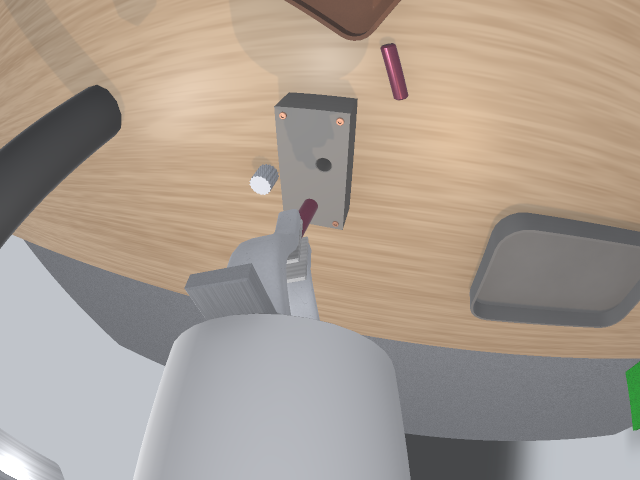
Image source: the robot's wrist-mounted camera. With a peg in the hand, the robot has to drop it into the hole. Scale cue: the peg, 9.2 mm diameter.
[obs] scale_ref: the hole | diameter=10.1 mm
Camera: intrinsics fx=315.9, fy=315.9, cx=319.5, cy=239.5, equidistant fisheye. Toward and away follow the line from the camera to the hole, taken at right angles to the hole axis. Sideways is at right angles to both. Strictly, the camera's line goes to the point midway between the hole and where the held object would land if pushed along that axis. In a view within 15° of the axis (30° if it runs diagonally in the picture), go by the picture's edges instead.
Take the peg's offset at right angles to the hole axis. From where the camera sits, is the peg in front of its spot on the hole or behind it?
behind

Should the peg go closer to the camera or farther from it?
Closer

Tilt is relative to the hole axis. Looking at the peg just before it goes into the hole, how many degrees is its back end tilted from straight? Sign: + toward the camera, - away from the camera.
+4°

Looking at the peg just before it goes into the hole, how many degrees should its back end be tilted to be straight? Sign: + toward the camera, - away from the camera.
-4°
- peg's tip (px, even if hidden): (311, 204)
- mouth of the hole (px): (323, 165)
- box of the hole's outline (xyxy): [316, 158, 331, 172]
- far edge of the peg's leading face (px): (309, 208)
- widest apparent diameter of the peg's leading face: 12 px
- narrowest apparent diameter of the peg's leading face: 9 px
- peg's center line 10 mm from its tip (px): (305, 213)
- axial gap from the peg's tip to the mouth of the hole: 25.9 mm
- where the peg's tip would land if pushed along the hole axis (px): (322, 180)
